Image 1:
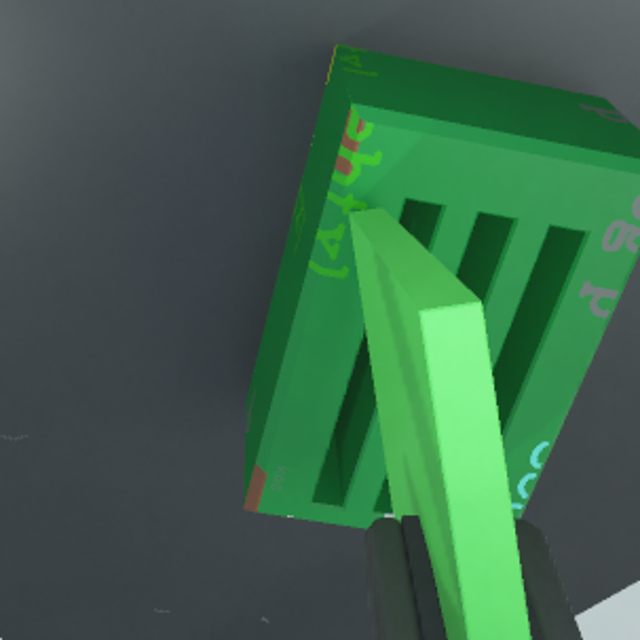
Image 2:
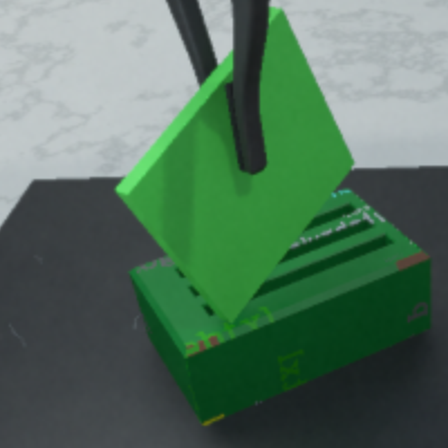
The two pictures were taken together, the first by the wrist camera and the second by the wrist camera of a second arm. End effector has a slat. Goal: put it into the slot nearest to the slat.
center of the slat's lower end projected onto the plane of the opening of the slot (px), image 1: x=384, y=362

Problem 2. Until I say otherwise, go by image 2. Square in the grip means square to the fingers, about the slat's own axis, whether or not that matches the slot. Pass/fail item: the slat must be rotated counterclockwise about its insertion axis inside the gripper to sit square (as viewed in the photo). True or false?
False
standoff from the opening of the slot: 12.6 mm

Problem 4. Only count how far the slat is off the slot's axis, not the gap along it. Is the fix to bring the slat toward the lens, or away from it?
Toward the lens, 1.1 mm.

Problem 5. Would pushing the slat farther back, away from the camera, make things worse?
Yes
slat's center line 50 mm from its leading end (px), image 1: x=476, y=613
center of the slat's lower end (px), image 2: x=288, y=239
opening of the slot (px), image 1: x=371, y=368

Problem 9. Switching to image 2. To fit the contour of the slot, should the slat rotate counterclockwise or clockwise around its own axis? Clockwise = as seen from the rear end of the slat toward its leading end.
clockwise

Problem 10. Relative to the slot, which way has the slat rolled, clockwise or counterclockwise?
counterclockwise

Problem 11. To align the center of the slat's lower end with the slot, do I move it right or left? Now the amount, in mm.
right, 2.4 mm

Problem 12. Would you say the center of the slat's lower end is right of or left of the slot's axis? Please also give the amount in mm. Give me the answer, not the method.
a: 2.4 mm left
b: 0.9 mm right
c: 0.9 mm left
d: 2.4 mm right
a
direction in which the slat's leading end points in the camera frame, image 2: [0.41, 0.48, 0.78]
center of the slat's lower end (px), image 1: x=395, y=414
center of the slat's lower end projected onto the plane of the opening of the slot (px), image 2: x=293, y=272
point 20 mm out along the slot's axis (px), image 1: x=387, y=456
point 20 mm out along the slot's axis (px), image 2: x=294, y=220

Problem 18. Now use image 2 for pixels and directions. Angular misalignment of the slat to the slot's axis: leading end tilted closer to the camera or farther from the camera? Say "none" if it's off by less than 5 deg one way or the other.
farther

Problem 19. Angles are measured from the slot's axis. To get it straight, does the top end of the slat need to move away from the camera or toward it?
Away

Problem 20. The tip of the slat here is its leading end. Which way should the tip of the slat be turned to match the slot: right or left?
Left

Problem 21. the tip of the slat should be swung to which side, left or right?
left
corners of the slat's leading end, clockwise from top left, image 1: x=348, y=212, x=382, y=207, x=442, y=615, x=409, y=620
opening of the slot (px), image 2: x=300, y=272
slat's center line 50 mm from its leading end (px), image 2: x=217, y=124

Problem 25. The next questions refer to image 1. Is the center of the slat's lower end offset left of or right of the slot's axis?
right

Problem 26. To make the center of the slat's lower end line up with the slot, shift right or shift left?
left
